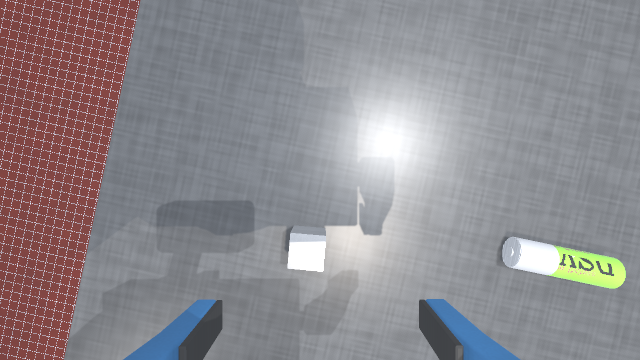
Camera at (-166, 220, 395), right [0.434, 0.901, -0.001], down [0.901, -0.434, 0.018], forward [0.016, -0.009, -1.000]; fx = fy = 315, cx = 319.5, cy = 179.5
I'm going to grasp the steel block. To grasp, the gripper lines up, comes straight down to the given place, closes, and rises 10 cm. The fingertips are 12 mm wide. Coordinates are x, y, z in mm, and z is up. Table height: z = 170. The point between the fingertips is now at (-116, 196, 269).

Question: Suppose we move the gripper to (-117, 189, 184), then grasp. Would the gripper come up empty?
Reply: No

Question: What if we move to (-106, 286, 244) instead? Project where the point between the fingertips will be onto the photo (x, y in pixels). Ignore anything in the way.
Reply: (499, 227)

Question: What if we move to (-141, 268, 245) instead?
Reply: (434, 179)

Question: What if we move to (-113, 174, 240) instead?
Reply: (282, 311)

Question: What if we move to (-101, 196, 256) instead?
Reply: (335, 332)

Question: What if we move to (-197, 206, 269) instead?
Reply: (255, 122)

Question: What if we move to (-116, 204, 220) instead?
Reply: (334, 268)
